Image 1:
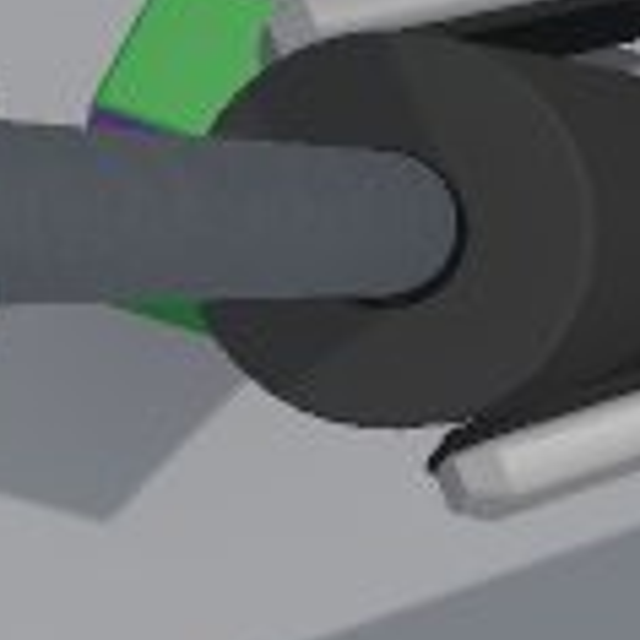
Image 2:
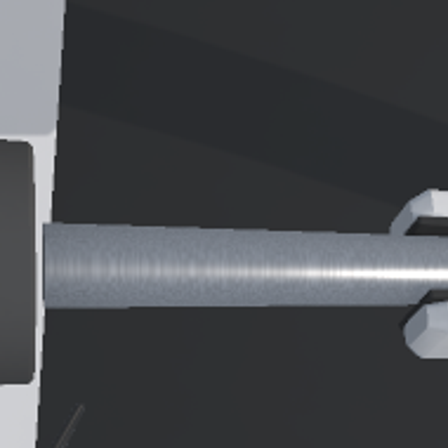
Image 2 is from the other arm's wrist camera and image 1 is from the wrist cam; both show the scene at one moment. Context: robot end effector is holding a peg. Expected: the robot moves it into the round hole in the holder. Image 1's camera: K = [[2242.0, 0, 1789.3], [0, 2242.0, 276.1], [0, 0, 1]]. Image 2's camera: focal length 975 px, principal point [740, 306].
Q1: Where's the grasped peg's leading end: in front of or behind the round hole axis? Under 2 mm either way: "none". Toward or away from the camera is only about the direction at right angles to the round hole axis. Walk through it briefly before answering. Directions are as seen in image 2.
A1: Image 2: leading end at [43, 265], round hole at [32, 263]
Image 1: leading end at [383, 223], round hole at [385, 229]
Let g be the gap along the axis, d the offset away from image 2's camera, and s the offset downward in image 2
s ≈ 0.2 mm
In image 2 it looks 0.8 mm out along the axis: 1.0 g - 0.02 d = 0.8
In image 1 it looks 0.1 mm out along the axis: 0.48 g + 0.8 d + 0.36 s = 0.1
Solving: g = 0.8 mm, d = -0.4 mm
Final answer: none
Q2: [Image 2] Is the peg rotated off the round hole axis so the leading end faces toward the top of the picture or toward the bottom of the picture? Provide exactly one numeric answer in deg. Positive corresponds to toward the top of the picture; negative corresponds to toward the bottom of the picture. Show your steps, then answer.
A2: Leading end at [43, 265]
30 mm back along its center line: [367, 269]
If it were straight, that would be at [367, 270]
The difference has a component of 1.0 px toward the top of the picture
At about 8.79 px/mm, that's 1.0 / 8.79 = 0.1 mm
Its rear end leans asin(0.1 / 30) = 0° that way
Final answer: 0
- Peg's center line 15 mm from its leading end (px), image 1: [211, 218]
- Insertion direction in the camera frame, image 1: [-0.05, 0.00, 1.00]
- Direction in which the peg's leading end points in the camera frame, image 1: [-0.05, -0.01, 1.00]
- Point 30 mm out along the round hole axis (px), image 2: [358, 268]
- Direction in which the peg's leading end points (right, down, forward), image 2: [-0.80, 0.01, -0.60]
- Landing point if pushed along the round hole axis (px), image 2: [33, 265]
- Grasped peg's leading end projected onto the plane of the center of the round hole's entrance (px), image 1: [391, 223]
